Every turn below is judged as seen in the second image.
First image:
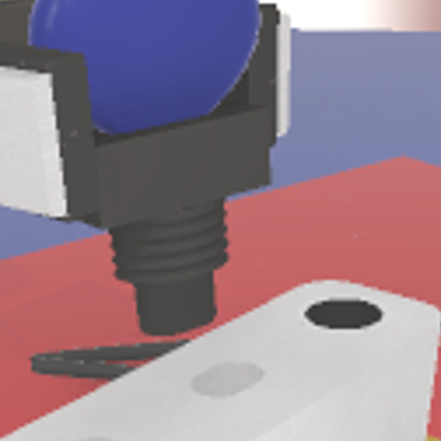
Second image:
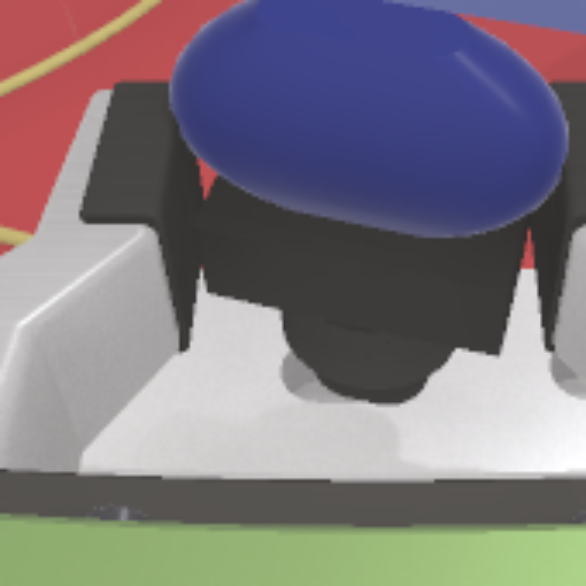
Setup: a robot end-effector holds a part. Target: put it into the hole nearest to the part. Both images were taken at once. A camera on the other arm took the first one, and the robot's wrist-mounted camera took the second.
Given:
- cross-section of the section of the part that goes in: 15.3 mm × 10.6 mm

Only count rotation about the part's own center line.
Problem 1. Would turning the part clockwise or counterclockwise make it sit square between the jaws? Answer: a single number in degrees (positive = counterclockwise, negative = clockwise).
14.8
